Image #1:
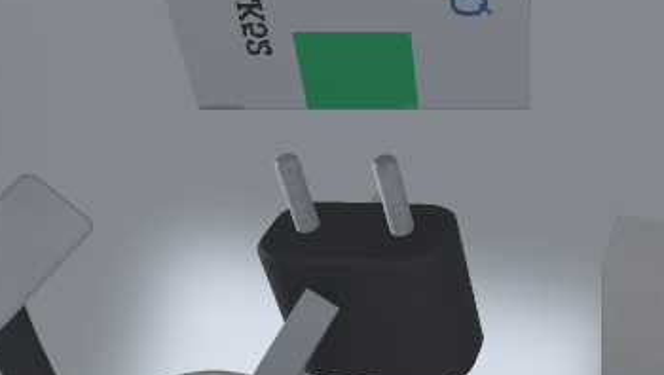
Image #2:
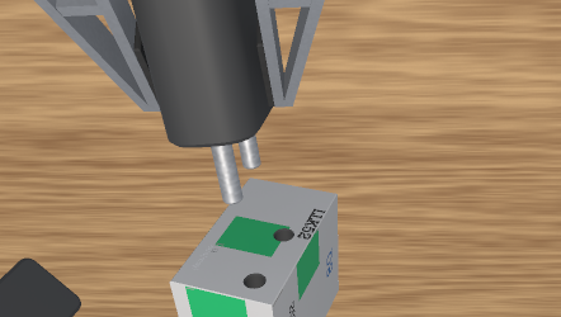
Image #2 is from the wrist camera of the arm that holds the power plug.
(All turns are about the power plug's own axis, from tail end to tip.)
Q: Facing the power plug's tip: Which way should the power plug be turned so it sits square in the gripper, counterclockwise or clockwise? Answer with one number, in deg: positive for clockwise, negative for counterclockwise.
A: 7

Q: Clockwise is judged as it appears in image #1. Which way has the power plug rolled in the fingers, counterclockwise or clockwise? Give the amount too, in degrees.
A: counterclockwise, 7°

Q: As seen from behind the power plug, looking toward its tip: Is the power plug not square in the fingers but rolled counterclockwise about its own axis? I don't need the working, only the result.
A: no

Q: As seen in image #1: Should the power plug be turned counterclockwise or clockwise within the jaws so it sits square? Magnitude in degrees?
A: clockwise, 7°
